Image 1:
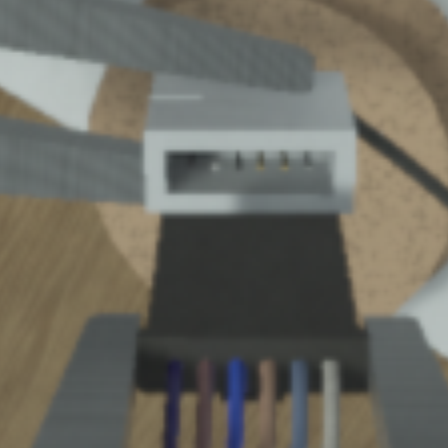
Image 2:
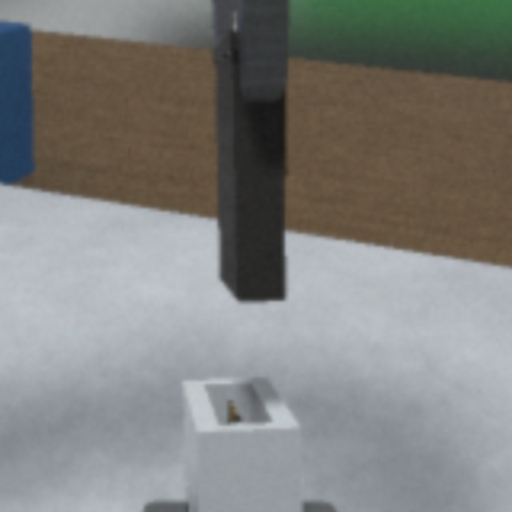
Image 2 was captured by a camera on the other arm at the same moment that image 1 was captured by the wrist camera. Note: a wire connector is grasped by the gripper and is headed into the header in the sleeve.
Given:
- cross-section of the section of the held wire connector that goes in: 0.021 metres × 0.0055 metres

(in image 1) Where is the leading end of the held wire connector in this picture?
[249, 232]
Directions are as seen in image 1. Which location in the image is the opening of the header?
[250, 172]
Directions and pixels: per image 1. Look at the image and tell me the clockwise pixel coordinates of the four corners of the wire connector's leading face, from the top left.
[160, 210], [339, 211], [338, 254], [161, 253]
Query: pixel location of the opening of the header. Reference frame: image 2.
[236, 402]
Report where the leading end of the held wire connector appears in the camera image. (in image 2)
[250, 290]
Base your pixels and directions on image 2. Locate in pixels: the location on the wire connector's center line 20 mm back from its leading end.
[247, 123]
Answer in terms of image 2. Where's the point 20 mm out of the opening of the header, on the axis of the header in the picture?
[233, 235]
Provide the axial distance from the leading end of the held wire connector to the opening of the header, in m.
0.0134 m
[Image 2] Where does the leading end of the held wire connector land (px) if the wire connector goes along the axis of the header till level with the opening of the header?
[252, 401]
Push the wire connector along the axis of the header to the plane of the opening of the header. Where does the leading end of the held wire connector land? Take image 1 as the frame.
[248, 186]
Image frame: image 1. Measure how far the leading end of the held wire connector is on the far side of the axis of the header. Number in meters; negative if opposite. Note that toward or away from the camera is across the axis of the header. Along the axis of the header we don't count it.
+0.0019
